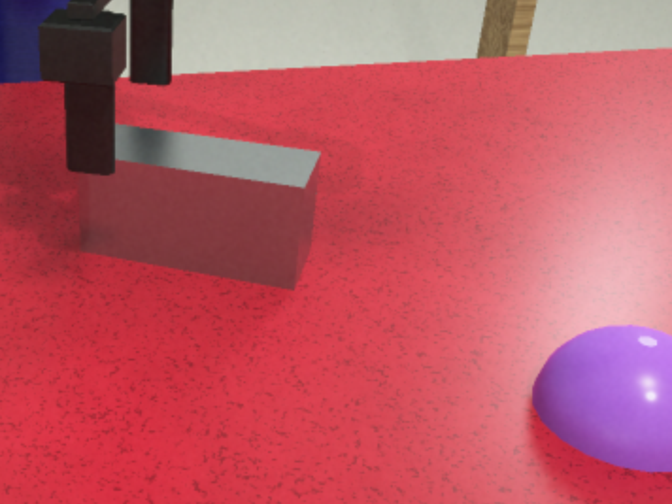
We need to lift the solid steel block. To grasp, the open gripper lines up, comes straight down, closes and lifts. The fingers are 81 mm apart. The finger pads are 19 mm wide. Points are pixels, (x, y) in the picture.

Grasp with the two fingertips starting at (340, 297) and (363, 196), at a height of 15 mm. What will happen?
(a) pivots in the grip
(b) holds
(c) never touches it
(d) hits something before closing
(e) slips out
c
